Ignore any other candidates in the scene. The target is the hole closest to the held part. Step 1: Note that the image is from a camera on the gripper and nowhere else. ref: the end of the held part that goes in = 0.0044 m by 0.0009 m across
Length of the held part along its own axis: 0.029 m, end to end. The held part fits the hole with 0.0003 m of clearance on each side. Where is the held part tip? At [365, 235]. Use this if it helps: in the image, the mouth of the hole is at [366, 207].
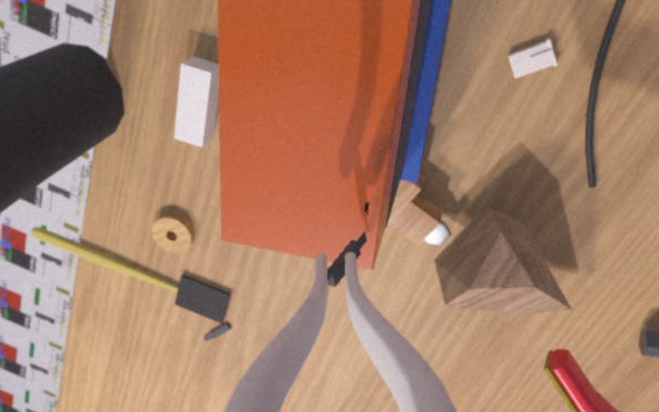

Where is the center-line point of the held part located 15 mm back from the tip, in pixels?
[347, 257]
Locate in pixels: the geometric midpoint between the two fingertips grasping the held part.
[336, 263]
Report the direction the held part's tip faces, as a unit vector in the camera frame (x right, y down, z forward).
[0.44, -0.52, 0.73]
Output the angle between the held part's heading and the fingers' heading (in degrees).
29
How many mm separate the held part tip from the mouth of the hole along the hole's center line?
2.3 mm
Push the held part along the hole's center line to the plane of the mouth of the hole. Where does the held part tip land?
[366, 232]
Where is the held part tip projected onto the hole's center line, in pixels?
[365, 210]
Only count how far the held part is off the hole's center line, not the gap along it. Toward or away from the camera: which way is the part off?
Away from the camera
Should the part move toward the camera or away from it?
toward
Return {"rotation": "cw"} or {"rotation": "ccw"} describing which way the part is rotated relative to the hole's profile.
{"rotation": "ccw"}
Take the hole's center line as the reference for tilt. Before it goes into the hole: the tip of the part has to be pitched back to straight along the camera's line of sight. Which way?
Away from the lens
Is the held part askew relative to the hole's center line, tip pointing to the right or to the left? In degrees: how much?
13 degrees right
